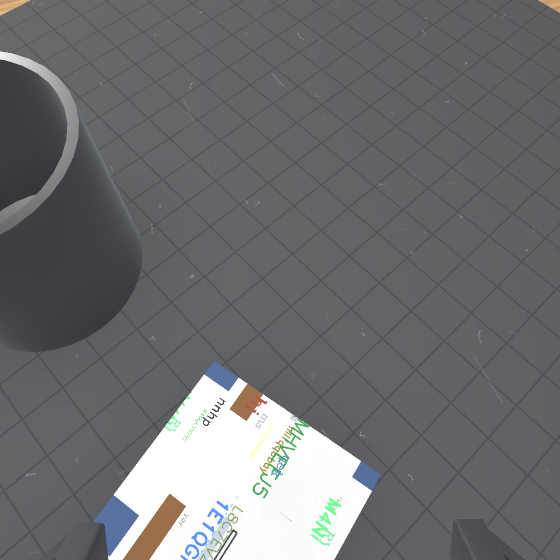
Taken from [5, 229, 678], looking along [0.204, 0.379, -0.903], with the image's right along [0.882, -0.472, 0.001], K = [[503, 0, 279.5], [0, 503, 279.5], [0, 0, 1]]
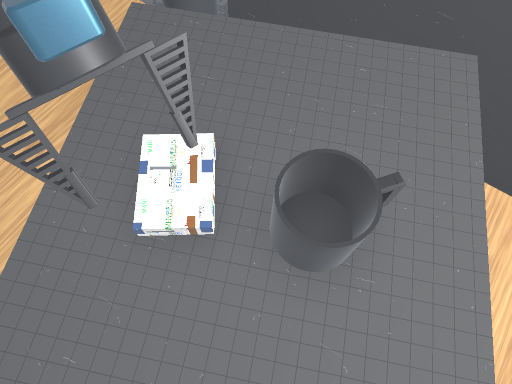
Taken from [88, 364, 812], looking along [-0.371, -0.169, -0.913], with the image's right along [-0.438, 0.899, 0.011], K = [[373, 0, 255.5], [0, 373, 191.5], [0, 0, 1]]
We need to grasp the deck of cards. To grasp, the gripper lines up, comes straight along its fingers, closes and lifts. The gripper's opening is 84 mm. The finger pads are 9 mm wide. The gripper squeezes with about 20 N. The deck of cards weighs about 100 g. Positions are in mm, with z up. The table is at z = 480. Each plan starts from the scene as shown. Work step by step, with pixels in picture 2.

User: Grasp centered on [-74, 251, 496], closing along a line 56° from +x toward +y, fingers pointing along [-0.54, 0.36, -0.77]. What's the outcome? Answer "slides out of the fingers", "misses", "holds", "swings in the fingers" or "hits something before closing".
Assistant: Open fingertips: [201, 111] and [241, 174]
Their height above the table: 16 mm
Way in: clear.
The fingers overlap it by 8 mm from their tips.
They meet a corner or a slope.
That's too steep for friction to hold.
Answer: slides out of the fingers

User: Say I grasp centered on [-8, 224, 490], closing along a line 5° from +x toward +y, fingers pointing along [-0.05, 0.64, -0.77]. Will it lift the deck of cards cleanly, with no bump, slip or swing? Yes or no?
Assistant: Open fingertips: [142, 226] and [183, 151]
Their height above the table: 10 mm
Way in: a finger hits the deck of cards at [168, 140].
Answer: No

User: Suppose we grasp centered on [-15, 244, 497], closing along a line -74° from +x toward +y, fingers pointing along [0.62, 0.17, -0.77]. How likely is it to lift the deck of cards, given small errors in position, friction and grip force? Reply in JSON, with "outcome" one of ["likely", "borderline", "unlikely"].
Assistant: Open fingertips: [140, 179] and [228, 195]
Their height above the table: 17 mm
Way in: a finger hits the deck of cards at [139, 169].
Answer: {"outcome": "unlikely"}
